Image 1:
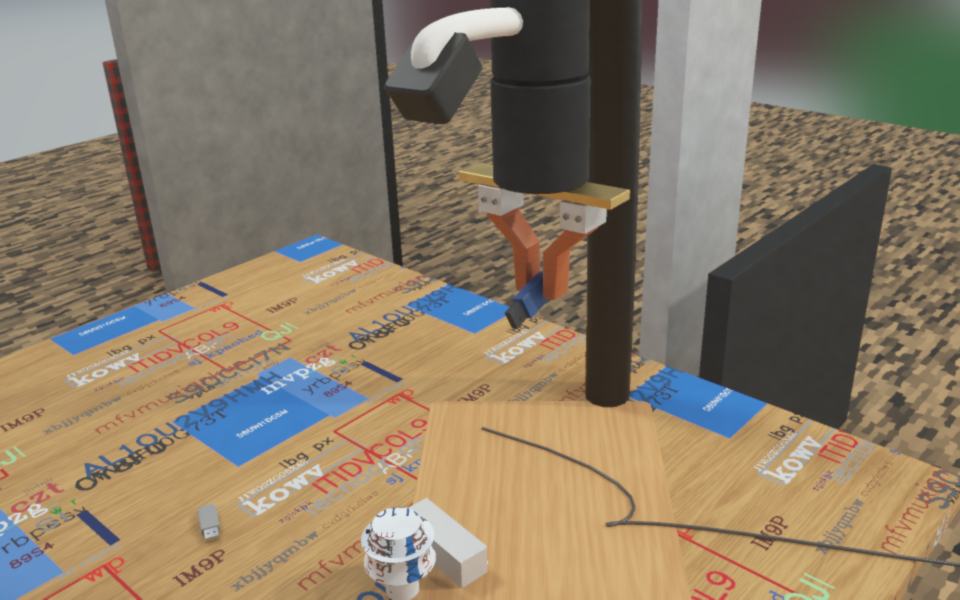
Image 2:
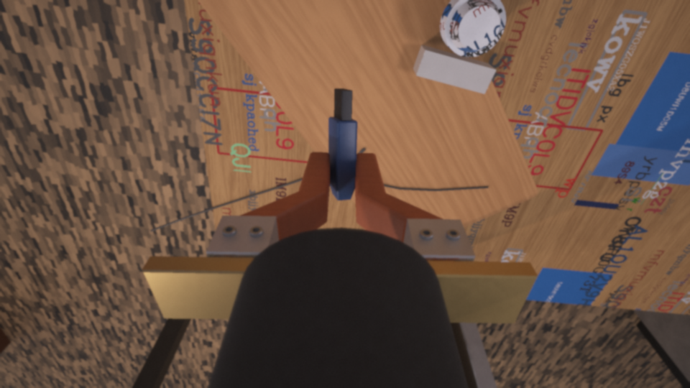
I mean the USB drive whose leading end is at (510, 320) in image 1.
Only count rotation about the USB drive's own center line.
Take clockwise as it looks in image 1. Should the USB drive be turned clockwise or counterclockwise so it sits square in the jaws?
clockwise
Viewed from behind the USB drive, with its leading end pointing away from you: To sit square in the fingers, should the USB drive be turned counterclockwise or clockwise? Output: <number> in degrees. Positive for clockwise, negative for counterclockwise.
-17
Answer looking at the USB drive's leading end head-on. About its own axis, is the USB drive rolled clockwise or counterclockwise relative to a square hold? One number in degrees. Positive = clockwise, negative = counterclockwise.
-17
